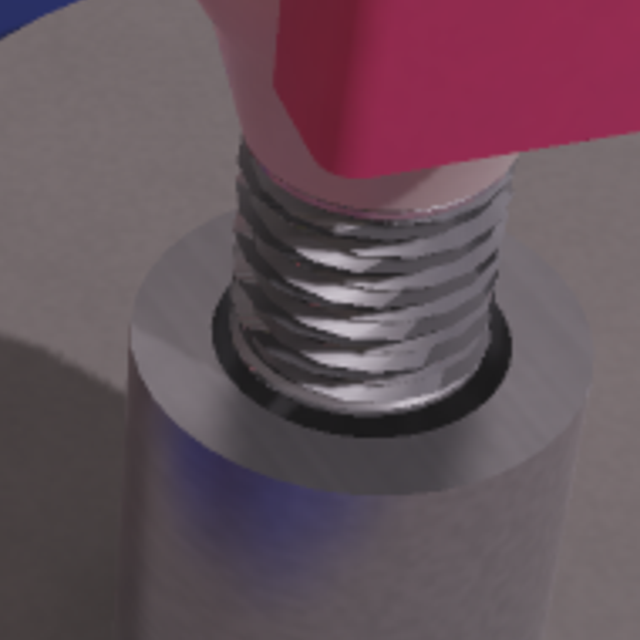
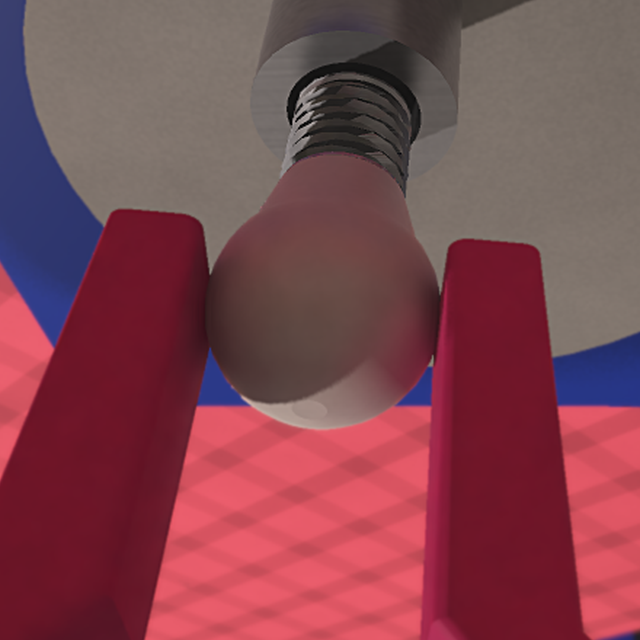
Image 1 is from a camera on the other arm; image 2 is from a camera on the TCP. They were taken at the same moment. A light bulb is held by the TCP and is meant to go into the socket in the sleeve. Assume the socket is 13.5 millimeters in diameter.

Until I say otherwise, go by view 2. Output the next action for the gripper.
It's lined up and straight, so guide it straight in.
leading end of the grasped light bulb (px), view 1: [357, 333]
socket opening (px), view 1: [361, 336]
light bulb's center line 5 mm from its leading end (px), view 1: [366, 247]
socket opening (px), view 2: [354, 116]
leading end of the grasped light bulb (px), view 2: [353, 116]
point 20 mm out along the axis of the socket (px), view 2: [332, 269]
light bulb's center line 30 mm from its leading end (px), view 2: [316, 362]
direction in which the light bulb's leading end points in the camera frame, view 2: [0.06, -0.77, 0.63]
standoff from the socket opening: 0 mm
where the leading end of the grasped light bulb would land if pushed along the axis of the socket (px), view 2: [354, 114]
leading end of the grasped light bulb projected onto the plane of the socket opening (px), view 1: [356, 337]
